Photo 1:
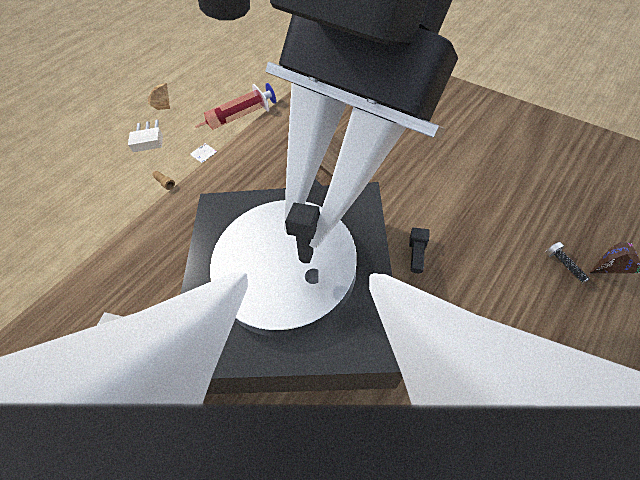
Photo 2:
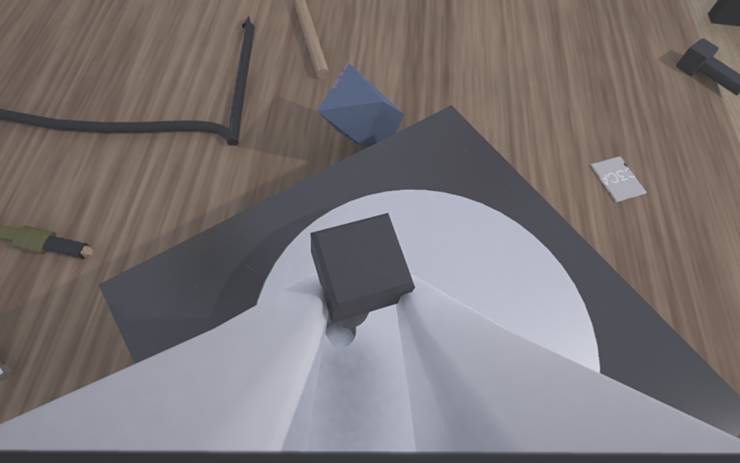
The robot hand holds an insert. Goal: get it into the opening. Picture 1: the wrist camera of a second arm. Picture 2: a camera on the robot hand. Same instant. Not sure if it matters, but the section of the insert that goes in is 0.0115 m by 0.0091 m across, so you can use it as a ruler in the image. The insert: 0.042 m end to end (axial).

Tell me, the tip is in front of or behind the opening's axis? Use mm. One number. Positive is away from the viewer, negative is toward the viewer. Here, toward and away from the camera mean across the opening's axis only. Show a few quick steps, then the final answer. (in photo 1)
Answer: Photo 1: tip at [307, 257], opening at [313, 276]
Photo 2: tip at [348, 307], opening at [336, 329]
Let g be the gap along the axis, d the offset away from photo 1's camera, and s the offset to the right in photo 1
s ≈ -1.6 mm
In photo 1 it looks 13.3 mm out along the axis: 0.45 g + 0.89 d + 0.01 s = 13.3
In photo 2 it looks 5.9 mm out along the axis: 0.3 g - 0.71 d - 0.63 s = 5.9
Solving: g = 23.5 mm, d = 3.1 mm
So: 3.1
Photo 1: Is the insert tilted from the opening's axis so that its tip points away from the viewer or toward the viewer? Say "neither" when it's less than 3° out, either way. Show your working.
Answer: If it were straight, the insert would be seen about 30° from end-on
It's seen about 38° from end-on
Its rear end leans 38 - 30 = 8° away from the viewer, so its tip points toward the viewer
So: toward
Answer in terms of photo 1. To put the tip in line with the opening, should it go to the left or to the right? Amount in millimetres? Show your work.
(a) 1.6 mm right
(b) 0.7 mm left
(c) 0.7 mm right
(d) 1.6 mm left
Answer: Tip at [307, 257], opening at [313, 276]
Gap along the axis ≈ 23.3 mm
Pushed straight in, it lands at [310, 272]
Its miss has a component of 2.2 px to the left
Scale that way ≈ 1.38 px/mm
Offset = 2.2 / 1.38 = 1.6 mm
So: a
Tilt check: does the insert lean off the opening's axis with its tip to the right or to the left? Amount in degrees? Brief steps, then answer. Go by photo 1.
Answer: Tip at [307, 257]
30 mm back along its center line: [303, 227]
If it were straight, that would be at [302, 232]
The difference has a component of 2.8 px to the right
At about 1.66 px/mm, that's 2.8 / 1.66 = 1.7 mm
Its rear end leans asin(1.7 / 30) = 3° that way, so its tip points to the left
So: left, 3°
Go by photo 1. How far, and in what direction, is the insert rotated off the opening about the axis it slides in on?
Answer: 16 degrees clockwise
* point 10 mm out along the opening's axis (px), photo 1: [312, 269]
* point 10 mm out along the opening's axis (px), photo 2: [336, 319]
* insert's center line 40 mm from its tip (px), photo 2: [361, 262]
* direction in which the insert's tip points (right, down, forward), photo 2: [-0.11, 0.37, 0.92]
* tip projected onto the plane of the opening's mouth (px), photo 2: [347, 333]
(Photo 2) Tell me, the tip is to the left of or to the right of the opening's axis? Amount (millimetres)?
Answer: right, 3.3 mm
